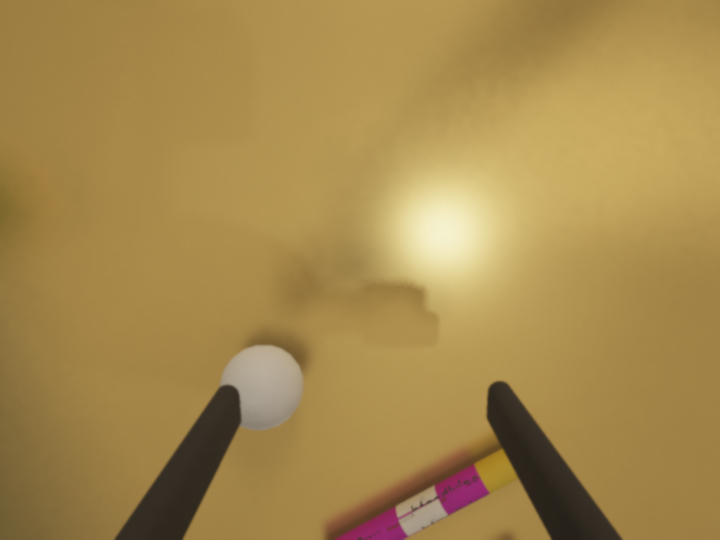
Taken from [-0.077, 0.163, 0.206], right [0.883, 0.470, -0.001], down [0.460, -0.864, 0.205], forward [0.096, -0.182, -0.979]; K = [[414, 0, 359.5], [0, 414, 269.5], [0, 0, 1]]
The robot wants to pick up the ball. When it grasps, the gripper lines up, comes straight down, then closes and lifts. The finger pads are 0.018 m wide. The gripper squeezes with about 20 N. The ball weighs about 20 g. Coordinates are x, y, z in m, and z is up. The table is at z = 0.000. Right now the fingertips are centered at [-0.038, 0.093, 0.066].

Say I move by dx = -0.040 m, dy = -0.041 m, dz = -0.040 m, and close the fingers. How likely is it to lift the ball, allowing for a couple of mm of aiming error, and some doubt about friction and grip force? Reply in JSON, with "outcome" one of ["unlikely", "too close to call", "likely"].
{"outcome": "too close to call"}

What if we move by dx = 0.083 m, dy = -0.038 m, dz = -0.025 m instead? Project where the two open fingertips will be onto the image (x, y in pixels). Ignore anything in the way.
[385, 517] and [579, 515]

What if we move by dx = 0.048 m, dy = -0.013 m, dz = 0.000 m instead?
[340, 485] and [573, 482]
